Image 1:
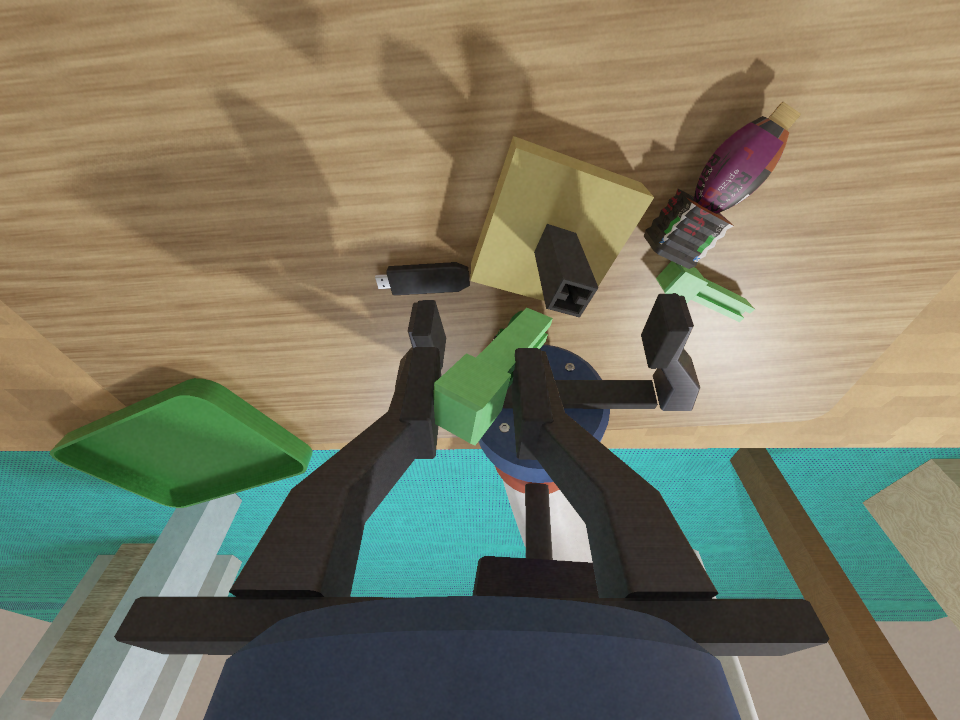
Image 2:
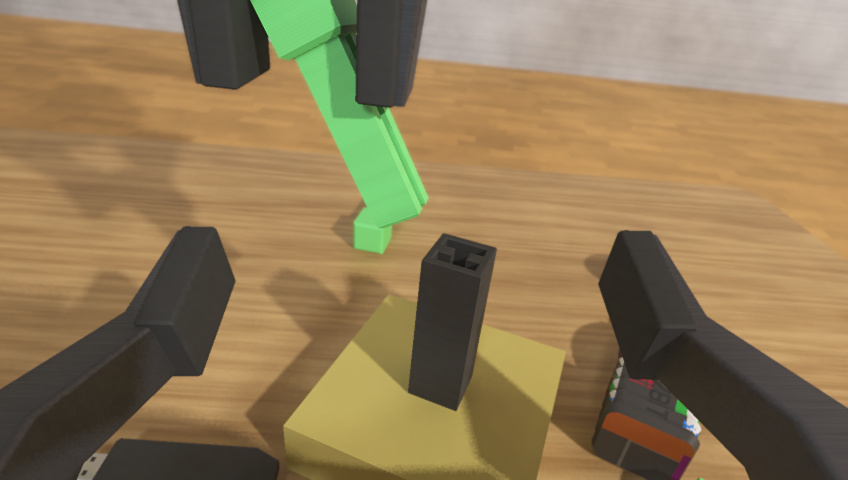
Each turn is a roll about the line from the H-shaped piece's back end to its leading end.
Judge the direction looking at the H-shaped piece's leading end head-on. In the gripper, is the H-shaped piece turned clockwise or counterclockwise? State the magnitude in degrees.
counterclockwise, 9 deg
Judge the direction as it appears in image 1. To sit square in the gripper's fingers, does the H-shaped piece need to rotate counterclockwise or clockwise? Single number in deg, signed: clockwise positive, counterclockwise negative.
-9
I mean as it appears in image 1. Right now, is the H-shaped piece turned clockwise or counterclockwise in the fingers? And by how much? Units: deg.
clockwise, 9 deg
